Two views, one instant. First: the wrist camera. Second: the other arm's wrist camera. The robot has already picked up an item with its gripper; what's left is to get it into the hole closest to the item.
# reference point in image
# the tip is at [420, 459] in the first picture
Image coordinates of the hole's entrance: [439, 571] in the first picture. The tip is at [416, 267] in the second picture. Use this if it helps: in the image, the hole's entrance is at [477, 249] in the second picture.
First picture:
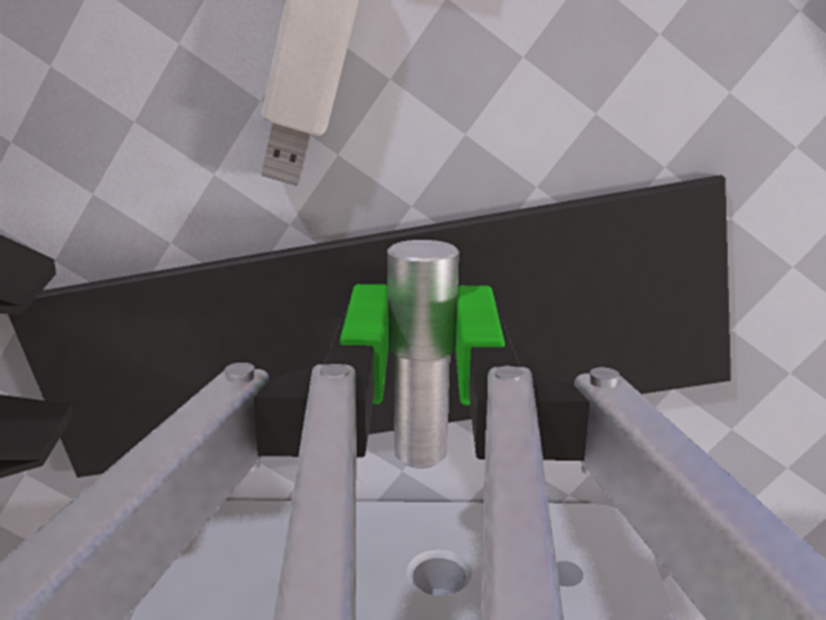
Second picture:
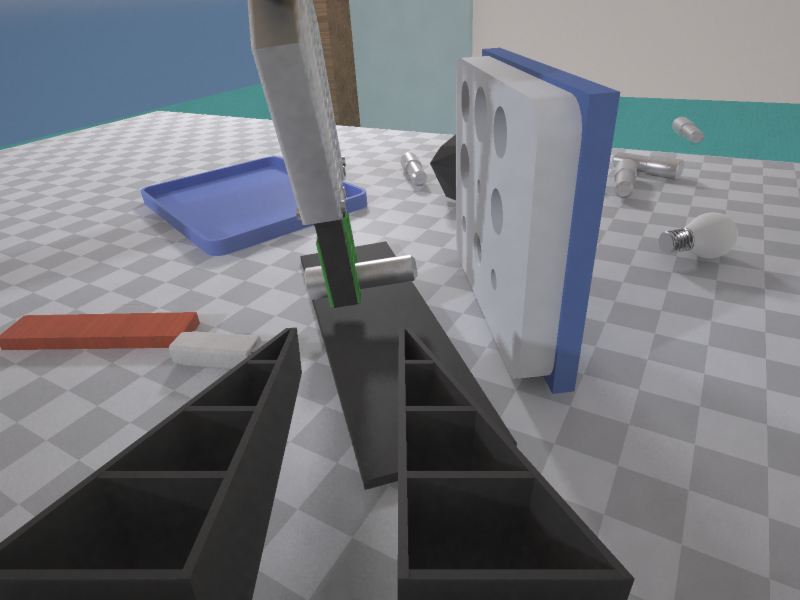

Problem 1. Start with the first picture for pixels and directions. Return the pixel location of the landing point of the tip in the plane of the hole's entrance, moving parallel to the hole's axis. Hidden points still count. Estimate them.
[420, 560]

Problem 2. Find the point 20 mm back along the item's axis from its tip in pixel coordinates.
[421, 378]

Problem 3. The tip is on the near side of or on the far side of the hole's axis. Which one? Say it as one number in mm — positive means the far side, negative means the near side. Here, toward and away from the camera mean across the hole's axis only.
4

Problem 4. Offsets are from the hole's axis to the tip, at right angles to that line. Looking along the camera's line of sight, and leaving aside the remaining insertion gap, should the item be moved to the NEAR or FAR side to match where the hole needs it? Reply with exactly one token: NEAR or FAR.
NEAR

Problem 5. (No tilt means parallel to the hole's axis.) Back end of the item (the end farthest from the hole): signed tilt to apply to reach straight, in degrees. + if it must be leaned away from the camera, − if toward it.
-4°

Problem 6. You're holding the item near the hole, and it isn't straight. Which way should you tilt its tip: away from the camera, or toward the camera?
away

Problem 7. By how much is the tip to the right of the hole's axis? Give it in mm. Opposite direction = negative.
-5

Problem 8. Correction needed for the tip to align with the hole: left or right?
right

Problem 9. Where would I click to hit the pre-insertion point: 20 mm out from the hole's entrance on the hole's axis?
[440, 502]

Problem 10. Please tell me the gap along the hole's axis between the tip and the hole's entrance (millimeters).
29

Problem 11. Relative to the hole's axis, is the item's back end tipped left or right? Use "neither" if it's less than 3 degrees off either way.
neither

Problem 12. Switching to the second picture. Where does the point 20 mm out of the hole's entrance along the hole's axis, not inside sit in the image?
[434, 253]

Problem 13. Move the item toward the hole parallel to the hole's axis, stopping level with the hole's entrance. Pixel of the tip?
[479, 260]
